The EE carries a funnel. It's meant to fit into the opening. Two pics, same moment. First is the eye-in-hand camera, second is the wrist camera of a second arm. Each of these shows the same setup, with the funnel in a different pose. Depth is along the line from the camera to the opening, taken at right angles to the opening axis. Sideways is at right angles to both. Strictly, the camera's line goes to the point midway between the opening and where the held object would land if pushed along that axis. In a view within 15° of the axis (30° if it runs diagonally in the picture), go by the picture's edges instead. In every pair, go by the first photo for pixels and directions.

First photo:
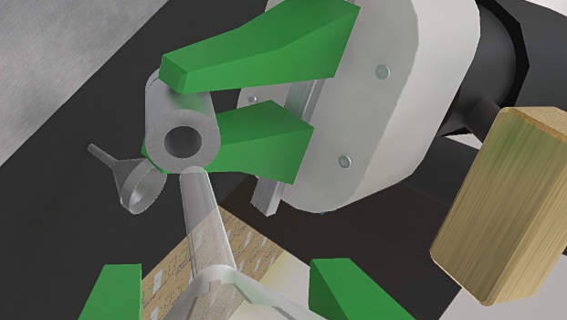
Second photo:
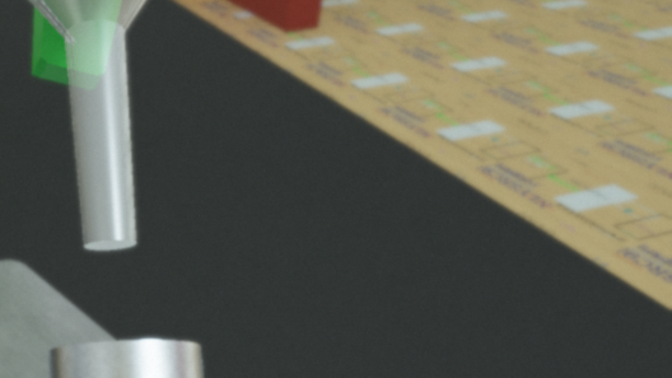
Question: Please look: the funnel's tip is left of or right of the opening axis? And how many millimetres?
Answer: 1.5 mm right

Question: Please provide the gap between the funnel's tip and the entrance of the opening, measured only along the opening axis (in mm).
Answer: 13.5

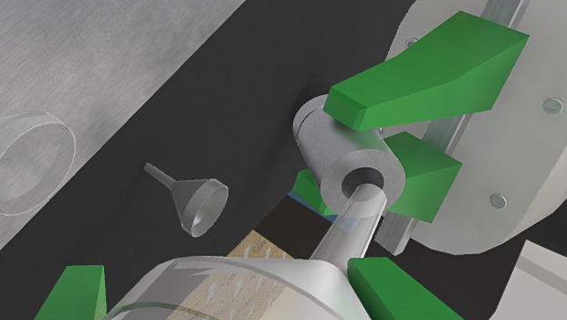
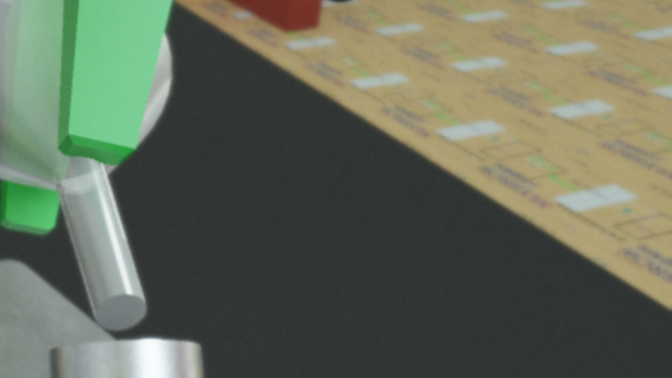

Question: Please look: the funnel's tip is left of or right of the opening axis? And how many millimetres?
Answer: 0.1 mm right

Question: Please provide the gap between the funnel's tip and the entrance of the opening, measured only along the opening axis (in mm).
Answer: 4.8

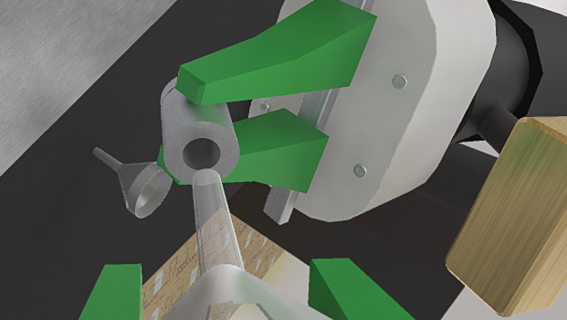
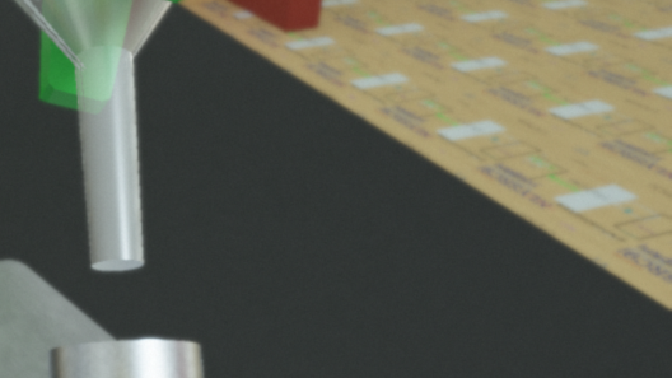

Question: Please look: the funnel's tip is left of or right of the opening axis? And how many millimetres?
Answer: 0.0 mm

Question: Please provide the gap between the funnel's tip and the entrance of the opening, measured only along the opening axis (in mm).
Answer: 11.2

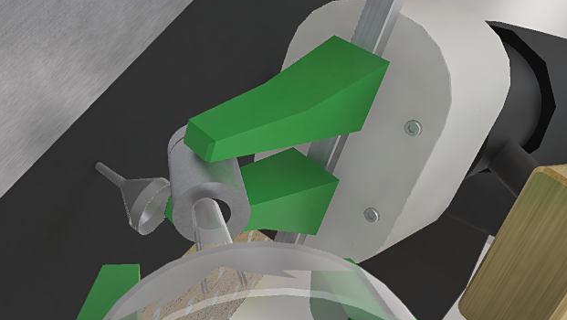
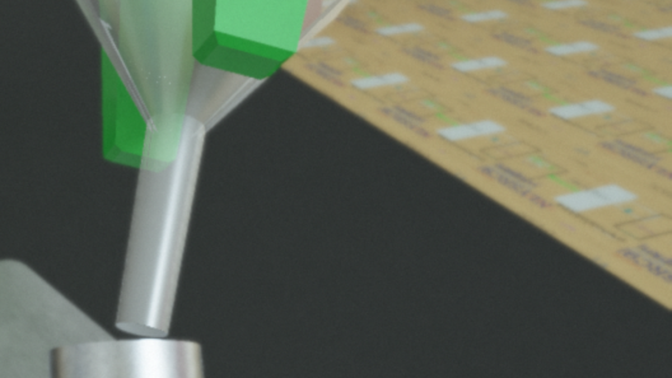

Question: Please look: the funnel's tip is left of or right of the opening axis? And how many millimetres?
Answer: 1.3 mm left

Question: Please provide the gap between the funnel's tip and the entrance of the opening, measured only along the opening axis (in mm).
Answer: 2.8
